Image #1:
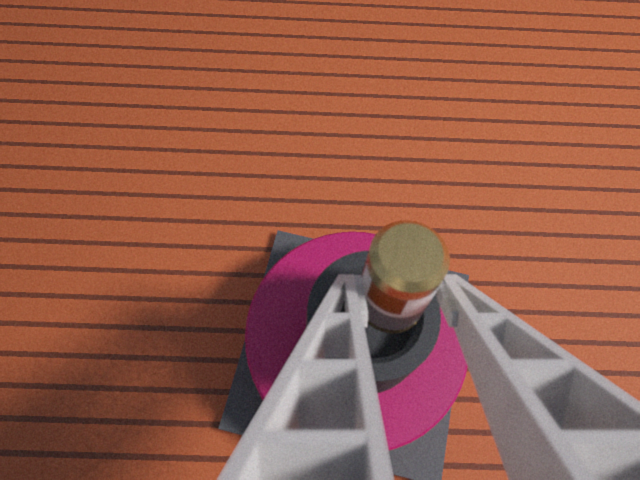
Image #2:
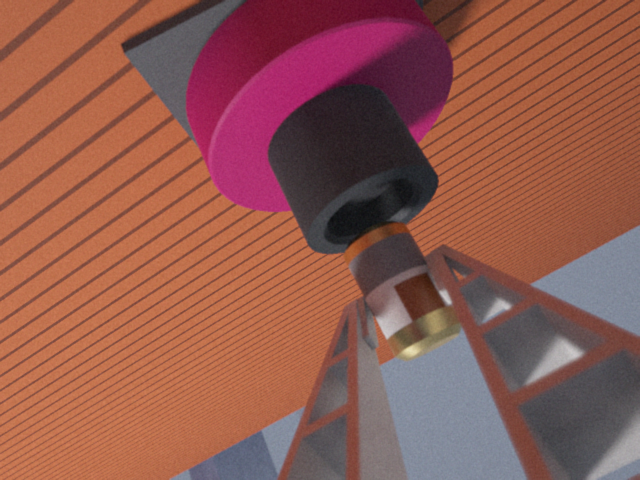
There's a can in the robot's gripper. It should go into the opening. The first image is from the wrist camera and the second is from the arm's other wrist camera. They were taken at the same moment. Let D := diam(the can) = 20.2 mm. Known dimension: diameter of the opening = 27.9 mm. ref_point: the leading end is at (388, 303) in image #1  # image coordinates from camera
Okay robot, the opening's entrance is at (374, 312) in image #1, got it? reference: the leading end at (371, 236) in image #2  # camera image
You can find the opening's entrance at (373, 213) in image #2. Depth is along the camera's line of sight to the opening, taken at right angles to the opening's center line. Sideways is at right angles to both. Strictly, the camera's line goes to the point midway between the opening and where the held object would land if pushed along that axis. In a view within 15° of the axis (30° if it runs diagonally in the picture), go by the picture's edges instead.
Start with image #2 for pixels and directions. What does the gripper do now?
Tilt the can's back end 4 degrees toward the camera, pivoting on its leading end. Shift the can 4 mm right. Then guide it straight in.
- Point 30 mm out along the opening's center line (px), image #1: (389, 280)
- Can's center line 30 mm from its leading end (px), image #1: (407, 261)
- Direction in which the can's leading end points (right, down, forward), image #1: [-0.04, 0.46, 0.89]
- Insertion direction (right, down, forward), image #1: [-0.03, 0.39, 0.92]
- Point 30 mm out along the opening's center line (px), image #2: (423, 303)
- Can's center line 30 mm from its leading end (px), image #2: (422, 329)
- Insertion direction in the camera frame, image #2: [-0.40, -0.82, 0.41]
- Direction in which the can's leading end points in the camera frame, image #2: [-0.42, -0.84, 0.34]
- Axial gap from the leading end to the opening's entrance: 5 mm
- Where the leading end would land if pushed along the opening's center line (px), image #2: (364, 221)
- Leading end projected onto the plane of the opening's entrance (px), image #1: (385, 308)
